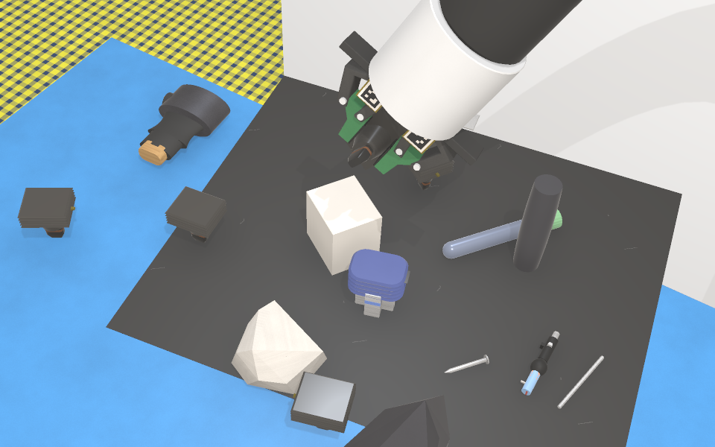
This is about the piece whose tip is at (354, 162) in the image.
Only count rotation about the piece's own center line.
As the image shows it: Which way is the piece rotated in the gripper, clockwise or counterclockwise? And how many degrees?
Clockwise, 17°

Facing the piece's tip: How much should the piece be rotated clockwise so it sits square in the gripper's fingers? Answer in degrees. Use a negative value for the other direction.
-17
